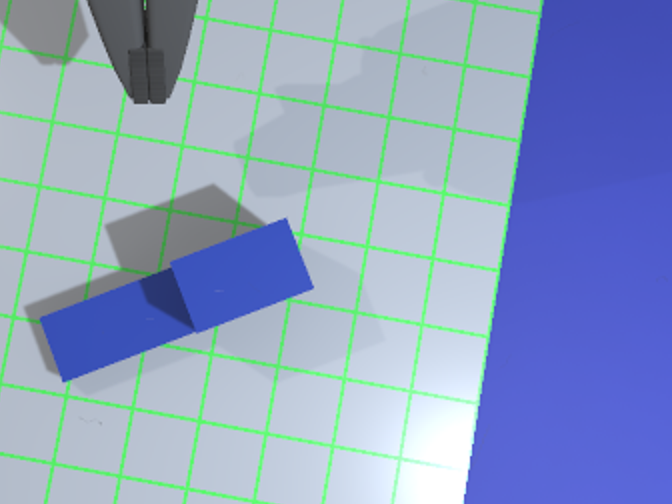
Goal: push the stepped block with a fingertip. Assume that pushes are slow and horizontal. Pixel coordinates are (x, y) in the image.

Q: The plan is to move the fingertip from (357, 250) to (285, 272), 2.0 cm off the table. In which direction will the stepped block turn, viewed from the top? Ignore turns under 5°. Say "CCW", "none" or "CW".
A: none
